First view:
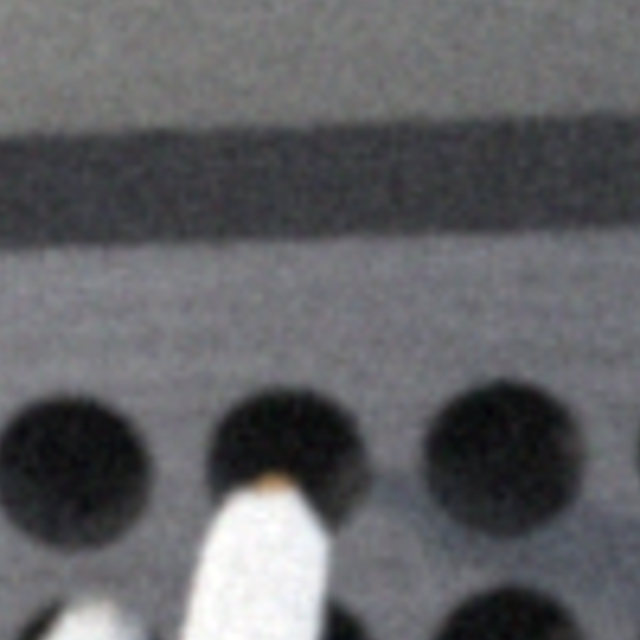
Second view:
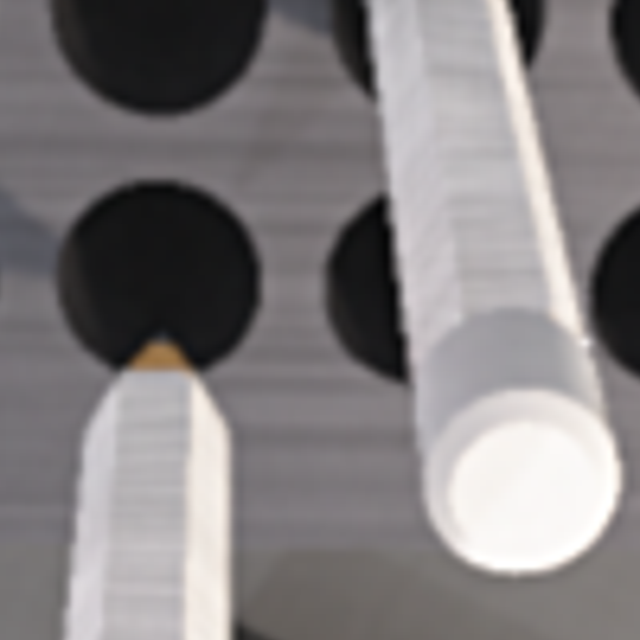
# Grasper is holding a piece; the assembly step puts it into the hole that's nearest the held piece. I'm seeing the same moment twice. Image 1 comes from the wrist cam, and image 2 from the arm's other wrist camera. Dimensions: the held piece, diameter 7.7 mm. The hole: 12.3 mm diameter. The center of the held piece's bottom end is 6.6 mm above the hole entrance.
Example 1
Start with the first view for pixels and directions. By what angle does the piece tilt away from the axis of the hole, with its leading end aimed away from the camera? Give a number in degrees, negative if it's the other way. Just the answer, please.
0
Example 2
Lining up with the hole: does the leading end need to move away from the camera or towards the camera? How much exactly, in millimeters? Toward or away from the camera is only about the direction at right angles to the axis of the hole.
Away, 1.0 mm
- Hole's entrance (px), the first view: (287, 466)
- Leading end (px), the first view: (277, 480)
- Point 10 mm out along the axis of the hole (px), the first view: (279, 511)
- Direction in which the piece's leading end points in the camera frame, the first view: [0.00, -0.33, 0.95]
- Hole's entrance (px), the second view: (159, 282)
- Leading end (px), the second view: (161, 342)
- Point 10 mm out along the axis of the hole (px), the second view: (156, 345)
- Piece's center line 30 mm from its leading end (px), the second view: (150, 564)
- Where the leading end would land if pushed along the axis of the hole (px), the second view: (163, 301)
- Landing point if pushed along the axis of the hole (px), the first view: (283, 452)
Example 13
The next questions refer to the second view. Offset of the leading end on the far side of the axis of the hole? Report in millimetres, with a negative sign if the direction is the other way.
1.1
